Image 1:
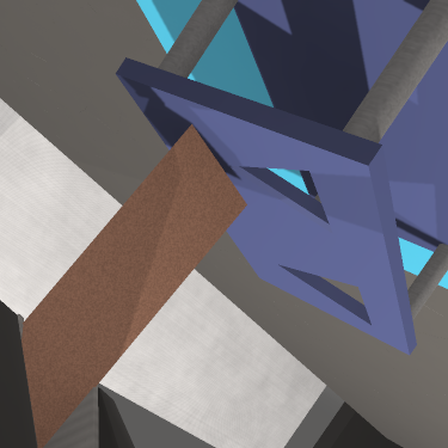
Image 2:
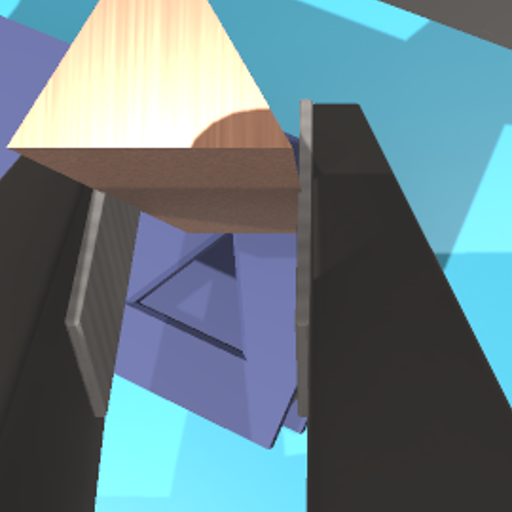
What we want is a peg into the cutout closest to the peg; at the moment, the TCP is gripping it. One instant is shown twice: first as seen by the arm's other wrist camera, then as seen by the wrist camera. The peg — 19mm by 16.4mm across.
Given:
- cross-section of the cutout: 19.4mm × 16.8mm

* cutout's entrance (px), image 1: (288, 191)
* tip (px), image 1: (201, 164)
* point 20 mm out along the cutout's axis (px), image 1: (220, 292)
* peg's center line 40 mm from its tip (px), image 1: (56, 335)
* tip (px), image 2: (248, 197)
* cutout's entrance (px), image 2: (201, 293)
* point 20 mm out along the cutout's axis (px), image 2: (161, 287)
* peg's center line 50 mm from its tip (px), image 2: (215, 153)
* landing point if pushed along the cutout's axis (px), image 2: (251, 199)
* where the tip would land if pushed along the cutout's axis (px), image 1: (207, 154)

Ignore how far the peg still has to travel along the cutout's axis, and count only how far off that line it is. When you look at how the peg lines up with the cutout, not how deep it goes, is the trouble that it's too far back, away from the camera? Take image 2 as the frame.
No

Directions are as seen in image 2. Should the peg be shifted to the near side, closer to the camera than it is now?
No

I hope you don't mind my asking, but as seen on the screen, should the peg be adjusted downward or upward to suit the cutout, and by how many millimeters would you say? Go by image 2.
Downward, 16.4 mm

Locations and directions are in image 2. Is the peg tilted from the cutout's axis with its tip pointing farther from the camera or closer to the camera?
farther

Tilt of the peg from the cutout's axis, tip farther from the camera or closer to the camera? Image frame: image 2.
farther

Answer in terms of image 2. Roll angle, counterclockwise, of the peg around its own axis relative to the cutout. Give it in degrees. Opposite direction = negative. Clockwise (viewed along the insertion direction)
23.7

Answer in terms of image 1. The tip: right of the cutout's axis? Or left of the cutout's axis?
left

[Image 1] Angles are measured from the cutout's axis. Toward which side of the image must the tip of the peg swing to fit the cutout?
Left

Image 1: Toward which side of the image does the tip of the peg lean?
Right
